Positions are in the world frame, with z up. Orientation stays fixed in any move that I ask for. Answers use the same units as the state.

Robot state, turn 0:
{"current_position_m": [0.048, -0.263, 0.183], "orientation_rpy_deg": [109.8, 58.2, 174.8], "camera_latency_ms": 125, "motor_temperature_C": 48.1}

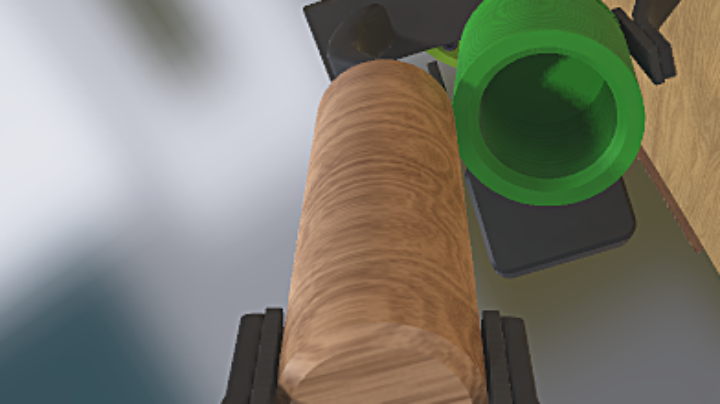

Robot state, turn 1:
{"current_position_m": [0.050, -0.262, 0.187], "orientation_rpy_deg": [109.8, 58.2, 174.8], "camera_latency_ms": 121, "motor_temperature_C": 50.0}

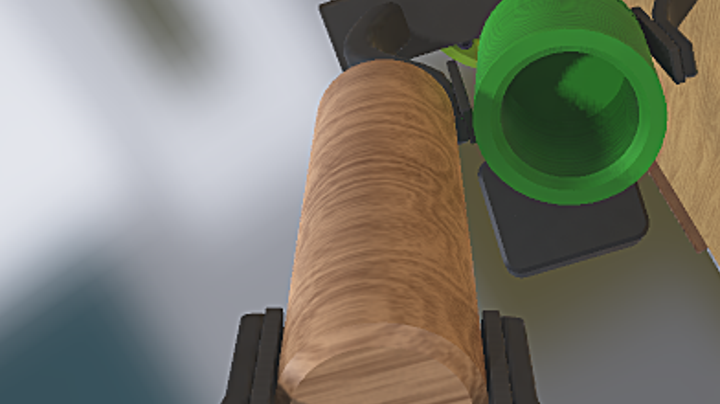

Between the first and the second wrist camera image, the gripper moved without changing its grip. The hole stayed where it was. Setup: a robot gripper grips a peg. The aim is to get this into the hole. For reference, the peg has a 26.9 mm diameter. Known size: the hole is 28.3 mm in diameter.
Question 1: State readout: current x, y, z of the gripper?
[0.050, -0.262, 0.187]

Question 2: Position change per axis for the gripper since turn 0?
[0.002, 0.001, 0.004]
